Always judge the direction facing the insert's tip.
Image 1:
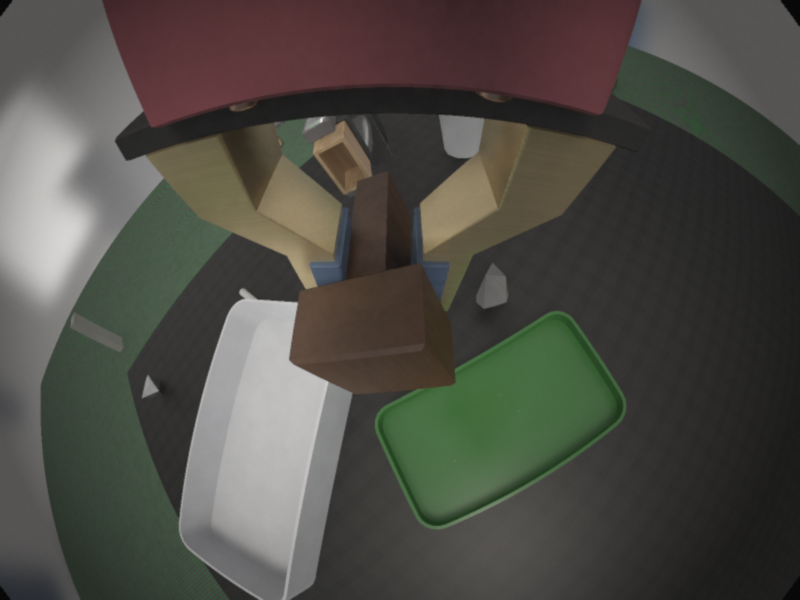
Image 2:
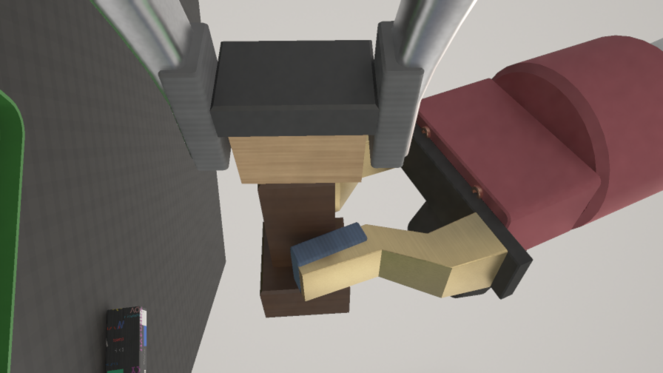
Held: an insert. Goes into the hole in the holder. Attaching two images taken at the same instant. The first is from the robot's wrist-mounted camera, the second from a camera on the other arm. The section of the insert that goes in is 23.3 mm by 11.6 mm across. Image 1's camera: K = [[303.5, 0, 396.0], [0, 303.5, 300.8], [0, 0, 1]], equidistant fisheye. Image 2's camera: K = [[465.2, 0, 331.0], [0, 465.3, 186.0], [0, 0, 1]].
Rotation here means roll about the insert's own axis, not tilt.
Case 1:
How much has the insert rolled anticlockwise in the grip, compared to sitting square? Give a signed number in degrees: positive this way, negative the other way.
-21
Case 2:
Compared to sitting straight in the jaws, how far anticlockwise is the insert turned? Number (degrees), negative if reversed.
-21
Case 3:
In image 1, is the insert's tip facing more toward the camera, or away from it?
away
